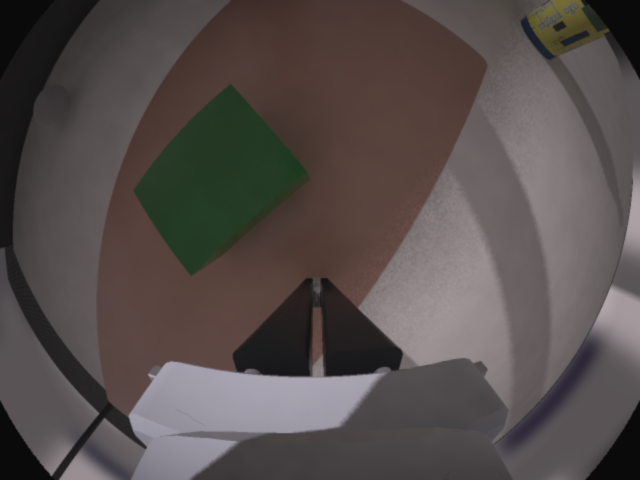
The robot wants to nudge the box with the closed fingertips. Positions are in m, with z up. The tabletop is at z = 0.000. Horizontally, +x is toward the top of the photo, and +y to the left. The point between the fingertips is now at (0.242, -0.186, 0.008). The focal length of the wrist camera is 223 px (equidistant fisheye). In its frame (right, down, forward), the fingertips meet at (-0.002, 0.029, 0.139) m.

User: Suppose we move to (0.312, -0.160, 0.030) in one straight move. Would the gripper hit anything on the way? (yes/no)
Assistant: yes
